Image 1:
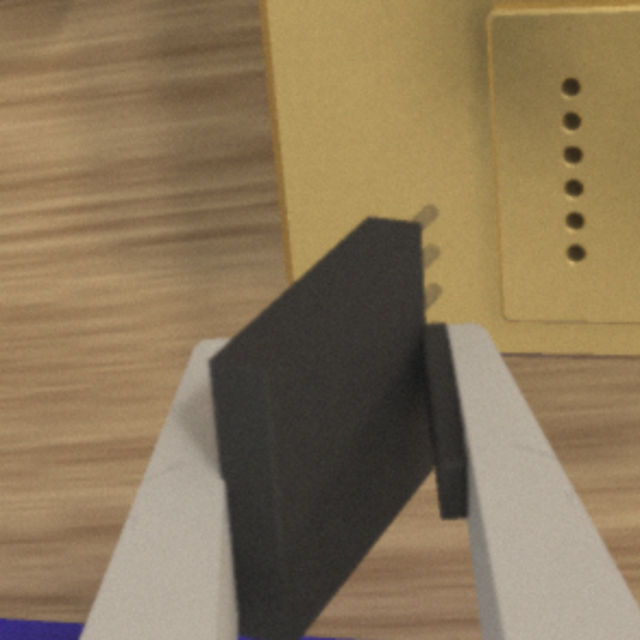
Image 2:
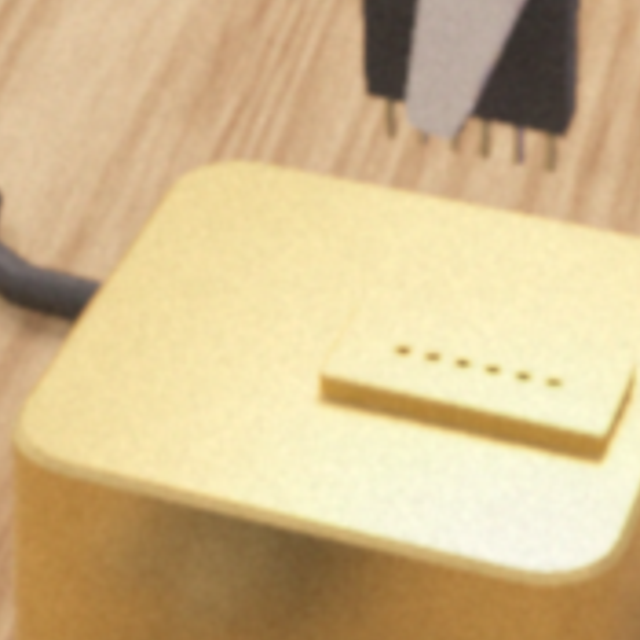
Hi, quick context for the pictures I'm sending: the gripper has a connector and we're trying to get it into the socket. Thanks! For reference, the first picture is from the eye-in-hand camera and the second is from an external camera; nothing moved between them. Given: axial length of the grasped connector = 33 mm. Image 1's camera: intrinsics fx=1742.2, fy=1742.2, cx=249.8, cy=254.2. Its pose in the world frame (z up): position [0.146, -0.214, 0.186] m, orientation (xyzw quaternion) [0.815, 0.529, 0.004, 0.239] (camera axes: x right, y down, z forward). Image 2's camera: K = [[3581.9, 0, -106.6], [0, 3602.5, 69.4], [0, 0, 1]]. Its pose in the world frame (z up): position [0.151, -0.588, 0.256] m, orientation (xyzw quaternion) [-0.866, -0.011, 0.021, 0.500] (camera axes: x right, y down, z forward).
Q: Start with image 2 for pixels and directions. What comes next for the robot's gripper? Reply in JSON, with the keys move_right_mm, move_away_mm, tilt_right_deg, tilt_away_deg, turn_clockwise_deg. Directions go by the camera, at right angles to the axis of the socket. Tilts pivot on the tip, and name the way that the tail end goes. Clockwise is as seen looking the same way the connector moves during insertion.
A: {"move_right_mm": 2.4, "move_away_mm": 8.3, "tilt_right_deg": 3, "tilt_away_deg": 13, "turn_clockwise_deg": -1}
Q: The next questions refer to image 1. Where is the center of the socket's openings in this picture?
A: [573, 172]
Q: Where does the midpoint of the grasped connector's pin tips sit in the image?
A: [435, 309]
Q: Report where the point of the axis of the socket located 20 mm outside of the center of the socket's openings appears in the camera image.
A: [554, 252]
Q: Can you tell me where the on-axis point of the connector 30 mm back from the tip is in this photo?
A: [270, 487]
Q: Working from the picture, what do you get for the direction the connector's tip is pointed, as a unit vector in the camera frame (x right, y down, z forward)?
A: [0.47, -0.39, 0.80]
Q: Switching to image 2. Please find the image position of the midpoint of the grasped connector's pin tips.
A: [470, 151]
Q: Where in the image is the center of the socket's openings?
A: [477, 366]
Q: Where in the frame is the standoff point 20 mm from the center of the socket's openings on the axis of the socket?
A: [488, 216]
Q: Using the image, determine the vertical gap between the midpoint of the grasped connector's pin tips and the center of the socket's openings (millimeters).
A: 33.1 mm
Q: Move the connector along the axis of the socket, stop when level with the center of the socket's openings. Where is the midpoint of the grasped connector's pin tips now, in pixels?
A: [454, 406]
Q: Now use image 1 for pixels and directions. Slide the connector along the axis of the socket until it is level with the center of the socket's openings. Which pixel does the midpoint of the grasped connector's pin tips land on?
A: [486, 169]
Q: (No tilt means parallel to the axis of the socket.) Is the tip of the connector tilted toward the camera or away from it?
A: toward
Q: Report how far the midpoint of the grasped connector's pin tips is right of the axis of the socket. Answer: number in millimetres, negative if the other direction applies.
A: -8.3
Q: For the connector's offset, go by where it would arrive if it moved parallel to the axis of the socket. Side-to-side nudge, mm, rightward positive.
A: 8.3 mm
